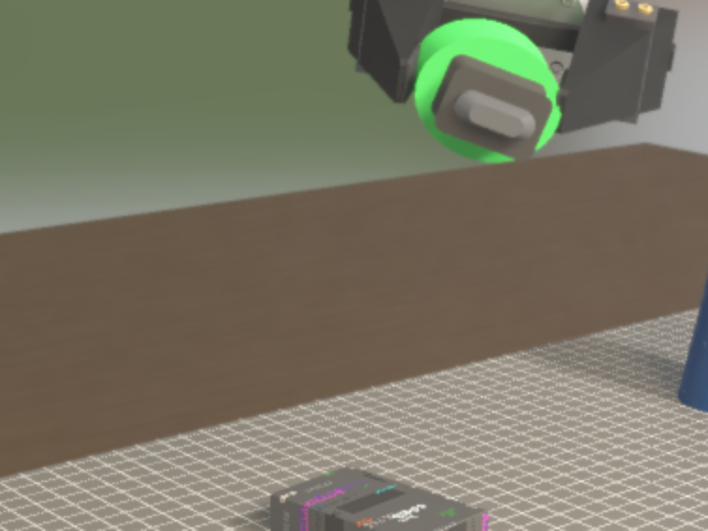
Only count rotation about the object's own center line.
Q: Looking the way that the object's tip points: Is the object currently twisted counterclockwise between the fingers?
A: Yes
